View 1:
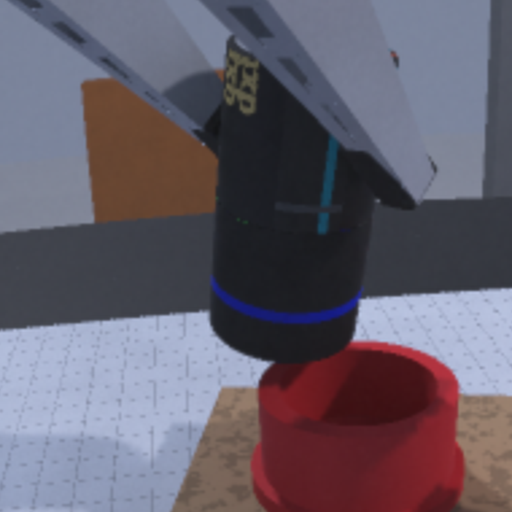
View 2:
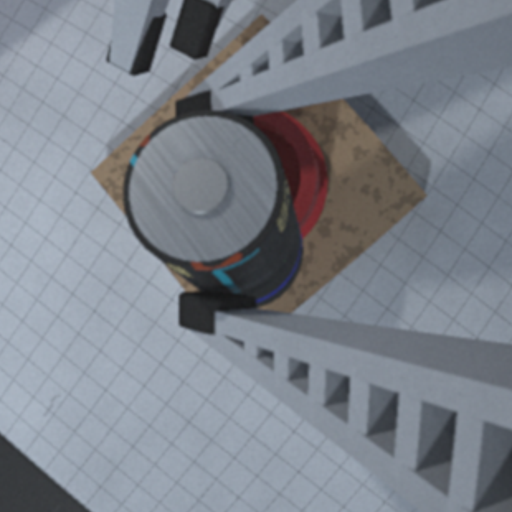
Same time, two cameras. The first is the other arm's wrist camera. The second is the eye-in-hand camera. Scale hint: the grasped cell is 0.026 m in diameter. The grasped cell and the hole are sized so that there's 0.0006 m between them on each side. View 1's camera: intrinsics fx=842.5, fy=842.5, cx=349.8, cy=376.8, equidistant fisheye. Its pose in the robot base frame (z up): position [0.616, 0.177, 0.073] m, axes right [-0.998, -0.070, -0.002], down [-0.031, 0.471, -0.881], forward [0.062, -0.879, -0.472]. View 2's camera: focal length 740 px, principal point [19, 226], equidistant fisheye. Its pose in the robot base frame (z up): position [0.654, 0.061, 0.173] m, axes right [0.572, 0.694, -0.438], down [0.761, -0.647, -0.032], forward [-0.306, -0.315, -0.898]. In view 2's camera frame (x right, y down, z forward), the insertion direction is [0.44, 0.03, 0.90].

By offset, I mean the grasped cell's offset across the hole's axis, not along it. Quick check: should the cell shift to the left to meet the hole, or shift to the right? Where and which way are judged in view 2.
It should shift to the left.

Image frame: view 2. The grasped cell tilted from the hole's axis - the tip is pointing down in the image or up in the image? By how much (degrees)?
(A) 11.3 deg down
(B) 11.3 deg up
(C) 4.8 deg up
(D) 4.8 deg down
A

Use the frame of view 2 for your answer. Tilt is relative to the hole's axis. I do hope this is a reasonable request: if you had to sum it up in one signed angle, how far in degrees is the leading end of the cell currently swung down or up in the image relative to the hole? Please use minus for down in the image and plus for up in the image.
-11.3°

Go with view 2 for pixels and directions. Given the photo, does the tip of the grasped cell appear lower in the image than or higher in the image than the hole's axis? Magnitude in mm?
lower, 17.1 mm

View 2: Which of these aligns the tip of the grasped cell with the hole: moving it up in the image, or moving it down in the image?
up
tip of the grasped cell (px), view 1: [282, 322]
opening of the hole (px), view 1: [358, 384]
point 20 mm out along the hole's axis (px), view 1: [358, 273]
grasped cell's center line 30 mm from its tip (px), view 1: [299, 165]
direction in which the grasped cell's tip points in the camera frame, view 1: [-0.13, 0.80, 0.59]
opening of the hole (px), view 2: [242, 175]
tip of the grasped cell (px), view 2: [244, 250]
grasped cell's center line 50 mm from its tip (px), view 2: [201, 187]
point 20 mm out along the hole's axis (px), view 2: [227, 165]
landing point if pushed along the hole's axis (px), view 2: [249, 250]
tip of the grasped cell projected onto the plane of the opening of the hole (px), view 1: [283, 355]
